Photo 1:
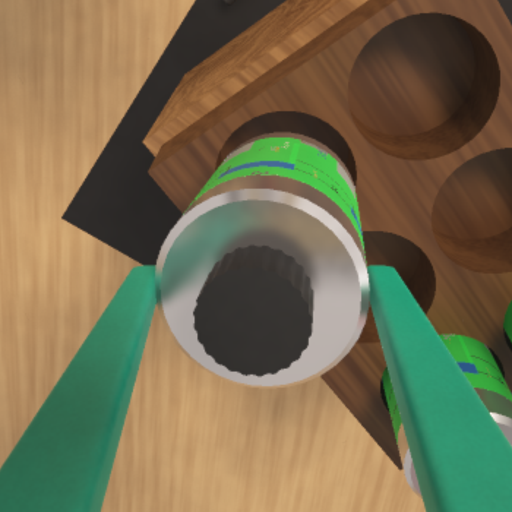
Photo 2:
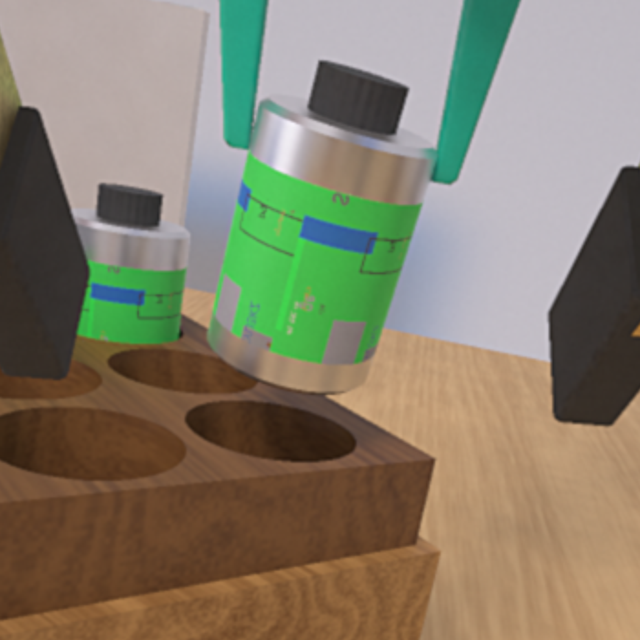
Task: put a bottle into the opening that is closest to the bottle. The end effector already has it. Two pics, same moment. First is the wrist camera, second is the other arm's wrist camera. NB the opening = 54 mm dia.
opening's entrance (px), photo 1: [285, 179]
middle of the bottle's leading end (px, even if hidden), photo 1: [283, 202]
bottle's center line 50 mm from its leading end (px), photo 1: [268, 259]
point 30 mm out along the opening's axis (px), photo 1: [286, 214]
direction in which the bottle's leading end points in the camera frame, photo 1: [0.11, -0.23, 0.97]
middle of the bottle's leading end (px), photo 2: [287, 359]
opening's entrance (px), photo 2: [271, 428]
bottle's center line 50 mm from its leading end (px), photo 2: [330, 197]
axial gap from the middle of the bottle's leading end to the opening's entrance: 23 mm
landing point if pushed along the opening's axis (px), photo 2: [275, 430]
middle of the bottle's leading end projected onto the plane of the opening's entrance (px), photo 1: [282, 176]

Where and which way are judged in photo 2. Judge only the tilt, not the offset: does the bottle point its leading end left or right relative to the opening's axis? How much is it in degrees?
left, 5°

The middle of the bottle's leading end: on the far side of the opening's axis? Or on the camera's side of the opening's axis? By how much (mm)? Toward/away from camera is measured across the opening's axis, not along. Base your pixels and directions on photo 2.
camera's side, 1 mm

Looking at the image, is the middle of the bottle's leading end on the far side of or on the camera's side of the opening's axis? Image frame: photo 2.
camera's side

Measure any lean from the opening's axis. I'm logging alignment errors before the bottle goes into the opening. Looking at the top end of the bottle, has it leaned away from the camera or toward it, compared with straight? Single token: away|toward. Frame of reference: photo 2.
toward

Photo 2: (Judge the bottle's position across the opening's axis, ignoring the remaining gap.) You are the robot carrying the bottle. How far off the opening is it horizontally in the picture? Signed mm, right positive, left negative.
+1 mm
